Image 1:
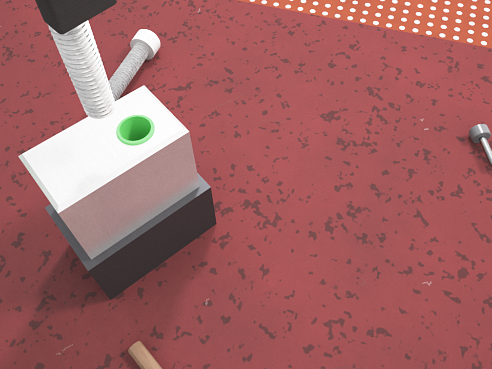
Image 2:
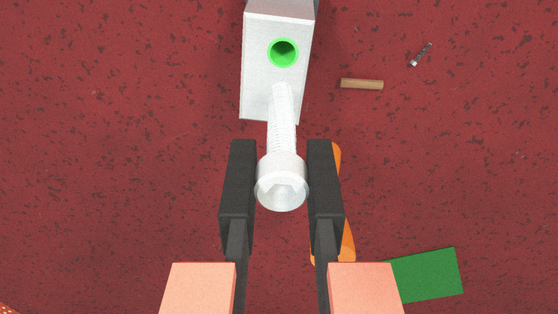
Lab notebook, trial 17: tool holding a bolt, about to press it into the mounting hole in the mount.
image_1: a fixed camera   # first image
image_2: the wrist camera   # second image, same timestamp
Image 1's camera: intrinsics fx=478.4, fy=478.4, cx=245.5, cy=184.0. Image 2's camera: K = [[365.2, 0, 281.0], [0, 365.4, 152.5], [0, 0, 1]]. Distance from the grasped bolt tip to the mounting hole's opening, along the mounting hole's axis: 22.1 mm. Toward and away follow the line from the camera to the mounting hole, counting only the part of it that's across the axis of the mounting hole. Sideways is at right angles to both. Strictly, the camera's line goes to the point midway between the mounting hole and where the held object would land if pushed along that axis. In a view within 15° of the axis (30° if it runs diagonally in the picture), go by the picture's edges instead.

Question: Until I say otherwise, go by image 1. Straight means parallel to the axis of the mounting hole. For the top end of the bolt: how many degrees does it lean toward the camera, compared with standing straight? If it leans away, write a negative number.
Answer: +2°
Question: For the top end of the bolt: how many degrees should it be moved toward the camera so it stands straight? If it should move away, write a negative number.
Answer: -2°
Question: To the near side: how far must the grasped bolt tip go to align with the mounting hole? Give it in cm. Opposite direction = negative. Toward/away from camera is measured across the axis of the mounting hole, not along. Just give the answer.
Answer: -0.43
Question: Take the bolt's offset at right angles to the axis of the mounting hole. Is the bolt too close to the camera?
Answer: Yes.
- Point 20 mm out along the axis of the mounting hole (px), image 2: (281, 69)
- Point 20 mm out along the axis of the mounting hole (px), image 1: (124, 95)
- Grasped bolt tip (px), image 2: (281, 92)
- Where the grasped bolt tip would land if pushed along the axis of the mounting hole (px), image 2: (283, 72)
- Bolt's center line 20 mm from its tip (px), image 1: (85, 69)
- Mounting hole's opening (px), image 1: (135, 128)
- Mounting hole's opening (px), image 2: (282, 53)
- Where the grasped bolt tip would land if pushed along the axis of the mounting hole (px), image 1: (115, 143)
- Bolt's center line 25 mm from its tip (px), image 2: (281, 119)
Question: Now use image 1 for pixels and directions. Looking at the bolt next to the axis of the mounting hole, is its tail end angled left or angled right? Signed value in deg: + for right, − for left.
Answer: 1
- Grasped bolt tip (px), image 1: (100, 107)
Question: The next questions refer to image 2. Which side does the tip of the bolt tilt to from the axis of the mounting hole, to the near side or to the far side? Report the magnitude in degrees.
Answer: 0°
